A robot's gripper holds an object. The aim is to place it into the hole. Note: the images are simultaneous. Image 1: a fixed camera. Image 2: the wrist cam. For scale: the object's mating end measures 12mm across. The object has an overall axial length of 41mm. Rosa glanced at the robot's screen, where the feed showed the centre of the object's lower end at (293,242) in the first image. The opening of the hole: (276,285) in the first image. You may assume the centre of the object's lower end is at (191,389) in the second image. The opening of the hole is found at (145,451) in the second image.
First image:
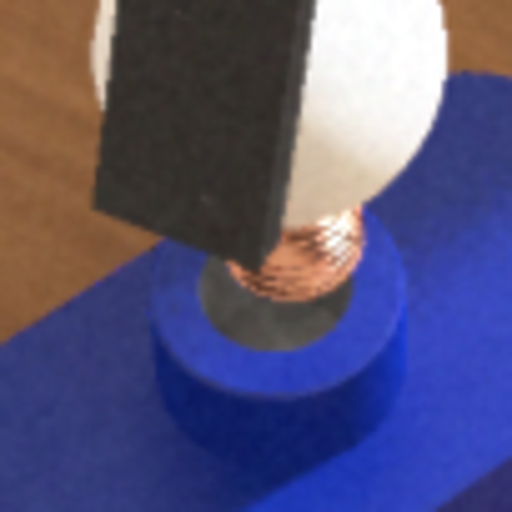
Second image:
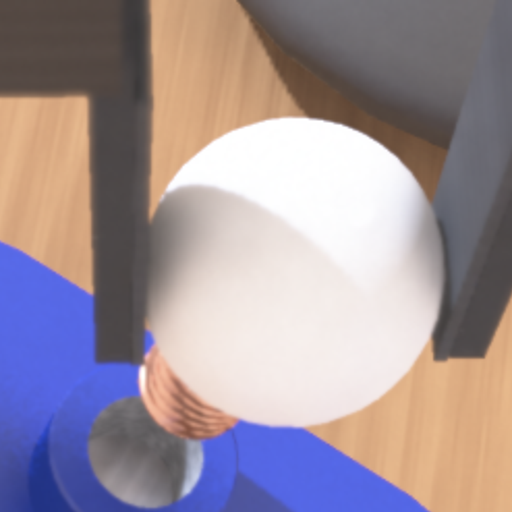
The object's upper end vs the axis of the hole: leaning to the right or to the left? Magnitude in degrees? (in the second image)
Right, 2°
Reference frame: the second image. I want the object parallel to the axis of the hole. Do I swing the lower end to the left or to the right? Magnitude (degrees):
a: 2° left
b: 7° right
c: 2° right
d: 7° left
c
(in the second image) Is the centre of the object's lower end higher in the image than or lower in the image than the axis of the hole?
Higher
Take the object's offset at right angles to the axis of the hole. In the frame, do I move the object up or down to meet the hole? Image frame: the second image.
down
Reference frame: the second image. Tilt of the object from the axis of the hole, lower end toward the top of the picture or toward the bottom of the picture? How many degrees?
Up, 1°
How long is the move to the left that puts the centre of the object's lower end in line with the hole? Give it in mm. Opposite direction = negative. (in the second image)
+1.9
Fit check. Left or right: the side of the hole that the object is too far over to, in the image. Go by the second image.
Right
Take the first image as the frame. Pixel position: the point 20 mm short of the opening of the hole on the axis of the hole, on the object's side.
(266,150)
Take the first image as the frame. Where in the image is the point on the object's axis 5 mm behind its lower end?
(289,210)
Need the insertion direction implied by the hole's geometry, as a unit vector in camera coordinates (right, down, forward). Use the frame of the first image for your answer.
[-0.02, 0.65, 0.76]
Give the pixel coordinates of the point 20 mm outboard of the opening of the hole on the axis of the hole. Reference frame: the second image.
(198,379)
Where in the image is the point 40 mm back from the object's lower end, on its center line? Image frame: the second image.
(347,211)
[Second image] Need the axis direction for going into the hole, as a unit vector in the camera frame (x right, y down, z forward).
[-0.24, 0.26, 0.94]
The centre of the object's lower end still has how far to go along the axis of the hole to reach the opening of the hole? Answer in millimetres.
11.0 mm
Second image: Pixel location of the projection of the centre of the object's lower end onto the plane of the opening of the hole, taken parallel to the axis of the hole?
(162,428)
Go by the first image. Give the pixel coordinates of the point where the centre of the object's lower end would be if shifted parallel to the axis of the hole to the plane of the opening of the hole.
(298,315)
